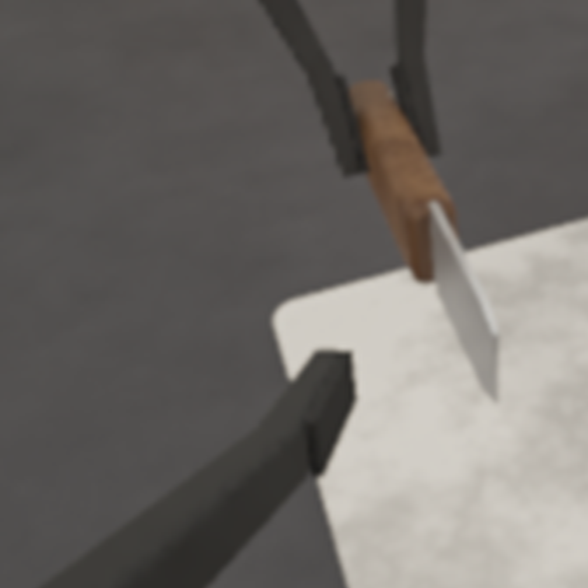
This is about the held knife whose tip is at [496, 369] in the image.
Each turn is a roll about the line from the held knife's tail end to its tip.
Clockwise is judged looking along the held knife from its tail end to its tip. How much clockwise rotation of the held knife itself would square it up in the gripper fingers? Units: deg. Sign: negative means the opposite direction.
5
